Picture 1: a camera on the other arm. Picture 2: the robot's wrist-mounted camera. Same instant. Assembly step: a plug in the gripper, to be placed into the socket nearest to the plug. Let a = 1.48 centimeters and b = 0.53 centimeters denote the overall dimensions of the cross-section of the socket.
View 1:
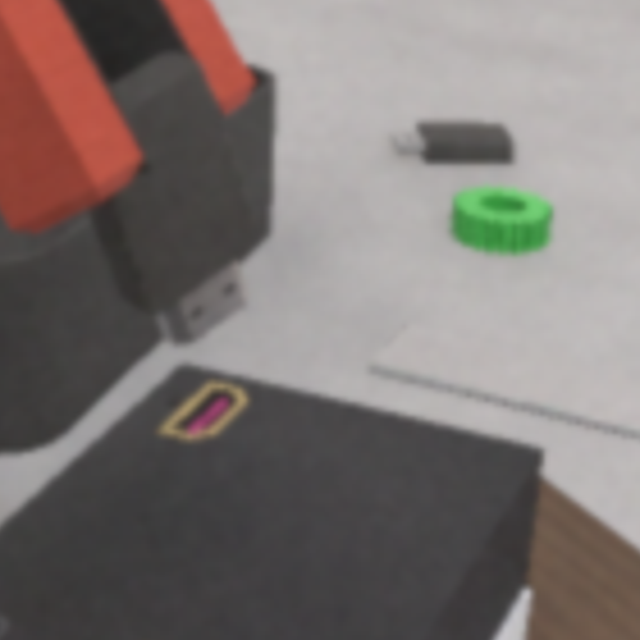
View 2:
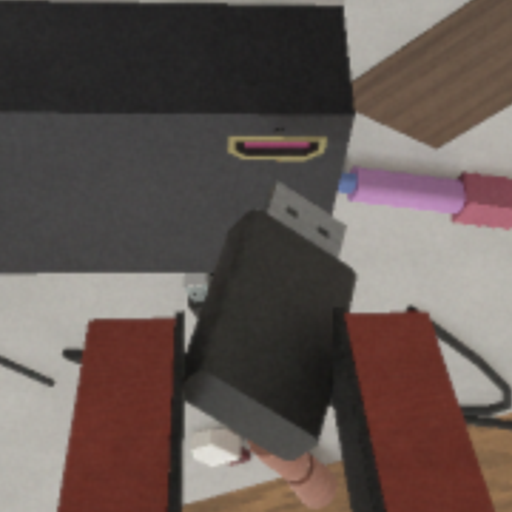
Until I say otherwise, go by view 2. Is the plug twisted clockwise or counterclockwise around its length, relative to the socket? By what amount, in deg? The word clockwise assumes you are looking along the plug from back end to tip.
Clockwise, 27 degrees
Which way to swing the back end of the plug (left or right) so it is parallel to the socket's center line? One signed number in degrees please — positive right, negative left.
15
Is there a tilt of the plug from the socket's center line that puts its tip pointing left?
No
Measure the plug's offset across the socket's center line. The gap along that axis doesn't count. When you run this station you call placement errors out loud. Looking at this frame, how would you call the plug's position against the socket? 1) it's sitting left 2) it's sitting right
2
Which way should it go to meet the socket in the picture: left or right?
Left
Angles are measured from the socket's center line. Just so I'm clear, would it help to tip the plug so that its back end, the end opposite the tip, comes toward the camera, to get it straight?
No
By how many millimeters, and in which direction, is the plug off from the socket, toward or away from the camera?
1.2 mm toward the camera
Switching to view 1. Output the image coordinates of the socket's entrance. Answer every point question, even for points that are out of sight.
(208, 411)
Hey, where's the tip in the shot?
(211, 319)
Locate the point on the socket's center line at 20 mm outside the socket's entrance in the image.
(210, 285)
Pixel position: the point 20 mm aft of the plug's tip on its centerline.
(170, 206)
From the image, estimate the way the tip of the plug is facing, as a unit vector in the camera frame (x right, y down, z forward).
[0.28, 0.72, 0.64]
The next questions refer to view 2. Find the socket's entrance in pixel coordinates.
(276, 148)
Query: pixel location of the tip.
(305, 208)
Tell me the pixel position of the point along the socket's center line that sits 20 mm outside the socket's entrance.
(281, 255)
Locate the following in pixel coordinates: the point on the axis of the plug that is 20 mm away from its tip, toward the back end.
(277, 307)
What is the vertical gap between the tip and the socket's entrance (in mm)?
12.6 mm
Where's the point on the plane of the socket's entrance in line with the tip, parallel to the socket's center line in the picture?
(301, 143)
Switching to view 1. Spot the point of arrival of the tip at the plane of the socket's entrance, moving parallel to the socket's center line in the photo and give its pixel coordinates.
(210, 397)
